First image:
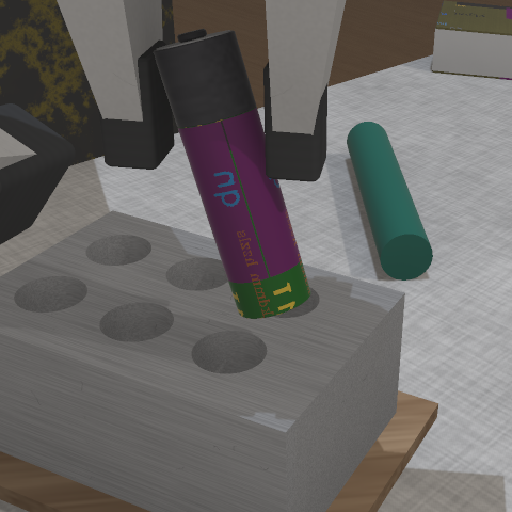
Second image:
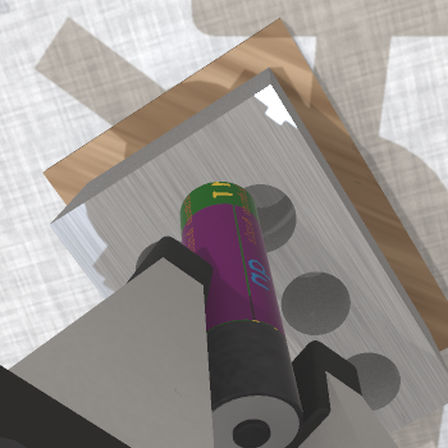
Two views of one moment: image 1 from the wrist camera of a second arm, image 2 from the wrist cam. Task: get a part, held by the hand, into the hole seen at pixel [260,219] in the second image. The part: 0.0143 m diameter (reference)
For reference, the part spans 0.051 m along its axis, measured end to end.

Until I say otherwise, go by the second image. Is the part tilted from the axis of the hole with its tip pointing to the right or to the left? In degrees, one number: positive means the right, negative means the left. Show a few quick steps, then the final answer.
Tip at [218, 212]
50 mm back along its center line: [250, 429]
If it were straight, that would be at [194, 332]
The difference has a component of 65.8 px to the right
At about 7.94 px/mm, that's 65.8 / 7.94 = 8.3 mm
Its rear end leans asin(8.3 / 50) = 10° that way, so its tip points to the left
Answer: -10

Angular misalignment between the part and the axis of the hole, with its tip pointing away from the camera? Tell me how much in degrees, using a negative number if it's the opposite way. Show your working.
Tip at [218, 212]
50 mm back along its center line: [250, 429]
If it were straight, that would be at [194, 332]
The difference has a component of 103.1 px further from the camera
At about 7.0 px/mm, that's 103.1 / 7.0 = 14.7 mm
Its rear end leans asin(14.7 / 50) = 17° that way, so its tip points nearer to the camera
Answer: -17

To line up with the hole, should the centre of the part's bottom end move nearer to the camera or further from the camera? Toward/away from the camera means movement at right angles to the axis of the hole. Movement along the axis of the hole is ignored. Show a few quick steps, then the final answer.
The second image: tip at [218, 212], hole at [260, 219]
The first image: tip at [275, 303], hole at [229, 351]
Let g be the gap along the axis, d the offset away from the second image's camera, and s the offset to the right in the second image
s ≈ -8.3 mm
In the second image it looks -1.1 mm out along the axis: 0.3 g + 0.95 d + 0.09 s = -1.1
In the first image it looks 8.6 mm out along the axis: 0.81 g + 0.55 d - 0.18 s = 8.6
Solving: g = 11.5 mm, d = -4.0 mm
Answer: Further
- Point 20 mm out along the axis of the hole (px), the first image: [224, 263]
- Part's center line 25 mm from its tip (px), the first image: [236, 179]
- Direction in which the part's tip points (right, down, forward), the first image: [0.23, 0.90, 0.37]
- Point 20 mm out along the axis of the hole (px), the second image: [260, 252]
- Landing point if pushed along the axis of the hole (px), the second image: [221, 196]
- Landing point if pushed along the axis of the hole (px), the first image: [276, 352]
